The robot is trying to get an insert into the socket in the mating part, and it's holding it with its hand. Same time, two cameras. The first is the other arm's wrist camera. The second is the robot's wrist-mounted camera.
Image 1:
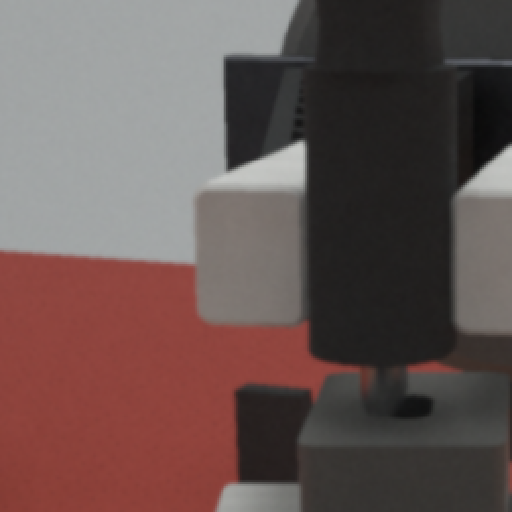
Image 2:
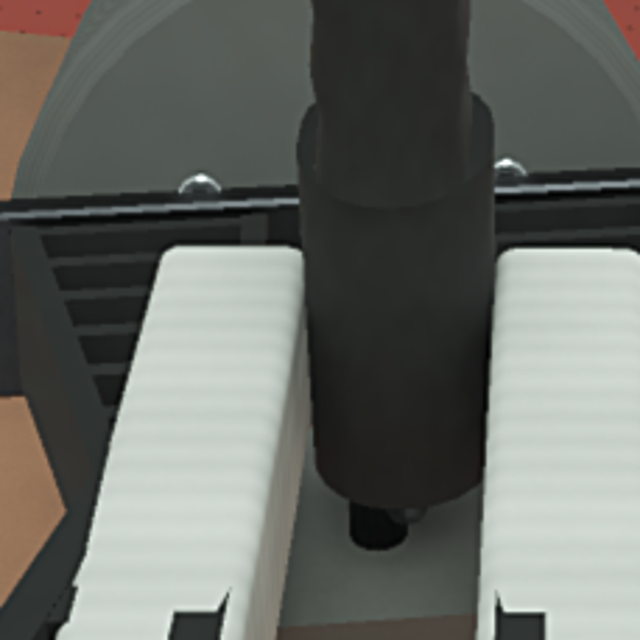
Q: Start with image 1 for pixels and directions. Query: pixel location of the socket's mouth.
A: [410, 406]
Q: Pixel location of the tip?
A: [384, 408]
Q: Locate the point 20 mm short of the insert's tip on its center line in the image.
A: [382, 179]
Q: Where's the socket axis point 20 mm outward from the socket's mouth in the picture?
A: [406, 180]
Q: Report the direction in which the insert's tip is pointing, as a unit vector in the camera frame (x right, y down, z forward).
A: [-0.01, 0.98, 0.20]
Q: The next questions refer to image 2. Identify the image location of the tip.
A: [408, 500]
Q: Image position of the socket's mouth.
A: [378, 516]
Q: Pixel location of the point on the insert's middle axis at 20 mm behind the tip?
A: [400, 260]
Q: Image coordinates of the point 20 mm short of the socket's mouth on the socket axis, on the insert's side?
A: [370, 268]
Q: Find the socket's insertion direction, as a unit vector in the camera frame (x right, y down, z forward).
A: [-0.01, 0.91, 0.42]
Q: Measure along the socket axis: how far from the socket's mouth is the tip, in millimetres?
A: 0.2 mm
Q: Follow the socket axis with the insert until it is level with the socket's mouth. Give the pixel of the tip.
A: [408, 502]
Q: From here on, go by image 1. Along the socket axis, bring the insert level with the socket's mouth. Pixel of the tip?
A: [384, 411]
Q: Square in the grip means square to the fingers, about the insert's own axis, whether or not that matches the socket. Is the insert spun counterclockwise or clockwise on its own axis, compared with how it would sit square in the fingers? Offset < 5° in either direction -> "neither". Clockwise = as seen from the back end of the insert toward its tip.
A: neither
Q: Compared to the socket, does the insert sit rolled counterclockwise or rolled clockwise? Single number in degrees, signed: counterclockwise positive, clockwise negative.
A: -7
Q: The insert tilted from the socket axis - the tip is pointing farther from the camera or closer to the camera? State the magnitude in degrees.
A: 2° closer
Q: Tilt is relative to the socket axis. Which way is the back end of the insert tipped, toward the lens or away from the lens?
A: Away from the lens
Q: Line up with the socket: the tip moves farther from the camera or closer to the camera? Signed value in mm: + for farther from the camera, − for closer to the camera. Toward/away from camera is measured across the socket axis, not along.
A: +1.1
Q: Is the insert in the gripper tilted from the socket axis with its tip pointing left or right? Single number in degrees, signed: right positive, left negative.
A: -1
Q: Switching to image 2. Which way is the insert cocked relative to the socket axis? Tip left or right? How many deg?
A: 0°
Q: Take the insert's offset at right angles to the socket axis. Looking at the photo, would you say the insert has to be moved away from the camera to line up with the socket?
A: No
